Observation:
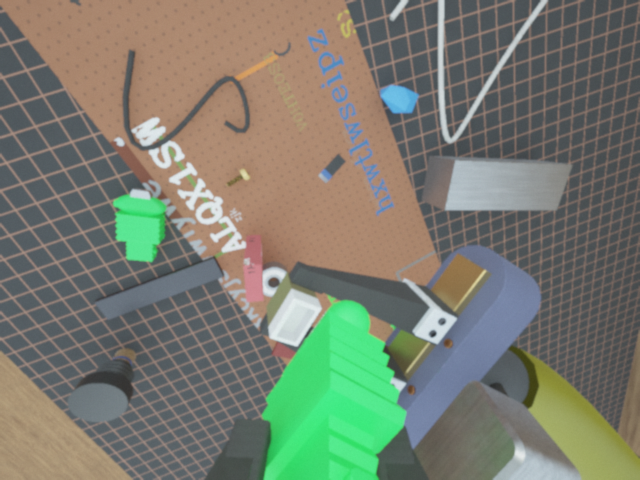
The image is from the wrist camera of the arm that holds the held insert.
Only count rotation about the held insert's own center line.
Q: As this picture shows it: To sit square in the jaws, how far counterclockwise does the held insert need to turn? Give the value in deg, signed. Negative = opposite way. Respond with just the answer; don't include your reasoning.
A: 31
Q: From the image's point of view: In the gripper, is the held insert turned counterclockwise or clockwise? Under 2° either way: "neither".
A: Clockwise
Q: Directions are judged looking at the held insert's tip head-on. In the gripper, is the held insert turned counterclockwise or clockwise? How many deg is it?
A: Counterclockwise, 31°
